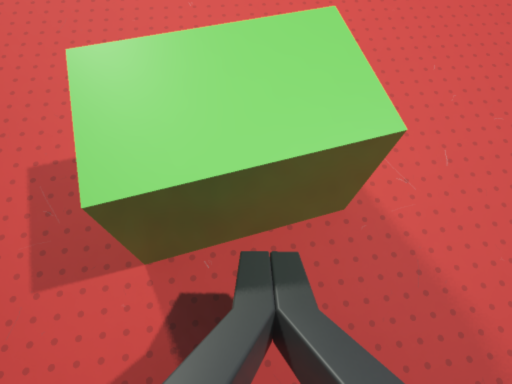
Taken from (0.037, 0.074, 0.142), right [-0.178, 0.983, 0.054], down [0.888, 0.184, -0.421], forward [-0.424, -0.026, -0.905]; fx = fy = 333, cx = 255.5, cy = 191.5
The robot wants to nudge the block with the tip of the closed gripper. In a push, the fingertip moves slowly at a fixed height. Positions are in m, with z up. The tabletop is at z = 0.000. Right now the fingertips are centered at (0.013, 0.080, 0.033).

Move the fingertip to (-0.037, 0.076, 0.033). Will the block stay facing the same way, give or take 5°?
No

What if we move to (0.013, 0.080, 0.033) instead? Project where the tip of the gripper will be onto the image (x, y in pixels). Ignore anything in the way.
(268, 269)

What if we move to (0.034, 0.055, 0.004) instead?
(188, 327)
